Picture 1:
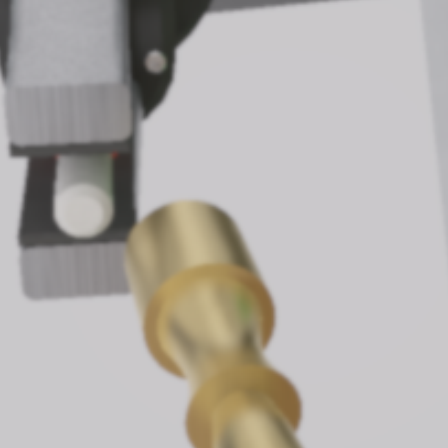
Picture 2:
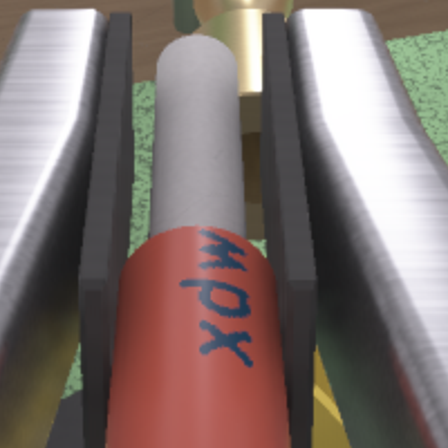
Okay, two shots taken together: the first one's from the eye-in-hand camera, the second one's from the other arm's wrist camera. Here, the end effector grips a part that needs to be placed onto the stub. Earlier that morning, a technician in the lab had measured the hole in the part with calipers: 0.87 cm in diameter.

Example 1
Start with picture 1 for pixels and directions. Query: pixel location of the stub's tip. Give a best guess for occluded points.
(83, 214)
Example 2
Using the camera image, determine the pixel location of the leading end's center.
(185, 254)
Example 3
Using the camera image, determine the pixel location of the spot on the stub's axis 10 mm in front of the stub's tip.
(82, 242)
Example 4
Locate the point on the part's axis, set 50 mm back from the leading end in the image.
(251, 436)
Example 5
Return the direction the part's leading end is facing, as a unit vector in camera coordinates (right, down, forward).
[-0.22, -0.40, 0.89]
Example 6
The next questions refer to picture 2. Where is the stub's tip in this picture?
(196, 63)
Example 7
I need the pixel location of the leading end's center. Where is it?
(255, 168)
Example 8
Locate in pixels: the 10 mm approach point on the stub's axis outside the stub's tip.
(196, 15)
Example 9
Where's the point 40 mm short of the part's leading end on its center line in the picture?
(244, 16)
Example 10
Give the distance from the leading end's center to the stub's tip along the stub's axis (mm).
2.4 mm
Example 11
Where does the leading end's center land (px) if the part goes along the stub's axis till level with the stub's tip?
(256, 181)
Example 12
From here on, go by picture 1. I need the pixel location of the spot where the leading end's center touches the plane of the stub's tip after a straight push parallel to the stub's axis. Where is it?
(184, 247)
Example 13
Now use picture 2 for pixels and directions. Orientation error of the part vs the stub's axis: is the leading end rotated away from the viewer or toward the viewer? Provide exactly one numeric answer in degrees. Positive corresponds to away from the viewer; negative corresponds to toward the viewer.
-5.4
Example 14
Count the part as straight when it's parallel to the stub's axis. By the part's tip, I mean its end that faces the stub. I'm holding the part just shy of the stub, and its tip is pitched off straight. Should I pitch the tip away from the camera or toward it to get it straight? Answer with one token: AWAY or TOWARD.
AWAY
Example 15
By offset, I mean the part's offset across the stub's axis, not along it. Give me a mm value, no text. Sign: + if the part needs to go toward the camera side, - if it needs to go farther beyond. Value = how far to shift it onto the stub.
14.9
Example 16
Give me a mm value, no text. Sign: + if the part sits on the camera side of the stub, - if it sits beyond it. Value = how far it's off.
-14.9
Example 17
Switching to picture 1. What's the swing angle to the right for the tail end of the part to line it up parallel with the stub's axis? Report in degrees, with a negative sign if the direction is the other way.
-5.4
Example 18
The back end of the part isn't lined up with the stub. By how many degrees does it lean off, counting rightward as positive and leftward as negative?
+5.4°
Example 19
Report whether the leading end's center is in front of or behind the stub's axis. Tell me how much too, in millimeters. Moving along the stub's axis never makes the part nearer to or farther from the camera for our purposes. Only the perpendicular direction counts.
Behind, 6.5 mm
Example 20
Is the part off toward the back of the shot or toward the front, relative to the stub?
Toward the back
